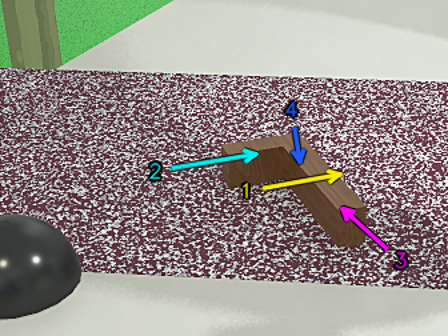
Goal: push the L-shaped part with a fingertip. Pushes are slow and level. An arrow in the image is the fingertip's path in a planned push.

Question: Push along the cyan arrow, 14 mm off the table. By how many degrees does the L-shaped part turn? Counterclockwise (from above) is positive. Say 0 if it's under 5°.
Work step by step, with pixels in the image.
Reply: The push goes from [173, 168] to [255, 154].
In the image, it goes mostly right.
The center of mass is at [299, 179].
The push's line passes above the center of mass.
Pushing right, above the center of mass, turns it clockwise.
Answer: -24
